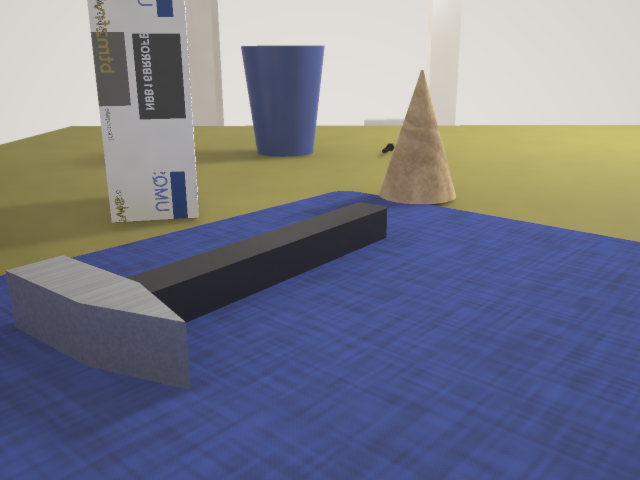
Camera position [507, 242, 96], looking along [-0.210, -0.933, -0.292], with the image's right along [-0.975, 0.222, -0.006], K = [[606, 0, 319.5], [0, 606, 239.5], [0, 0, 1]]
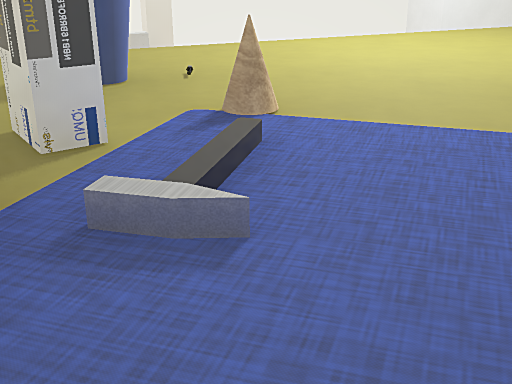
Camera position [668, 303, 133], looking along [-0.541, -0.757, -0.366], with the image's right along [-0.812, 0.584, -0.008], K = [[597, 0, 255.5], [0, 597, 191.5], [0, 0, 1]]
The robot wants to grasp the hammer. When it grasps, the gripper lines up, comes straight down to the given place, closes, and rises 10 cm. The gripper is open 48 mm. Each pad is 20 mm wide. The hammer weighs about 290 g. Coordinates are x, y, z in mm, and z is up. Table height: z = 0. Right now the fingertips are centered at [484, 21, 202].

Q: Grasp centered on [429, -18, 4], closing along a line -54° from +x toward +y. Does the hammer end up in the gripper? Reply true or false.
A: false
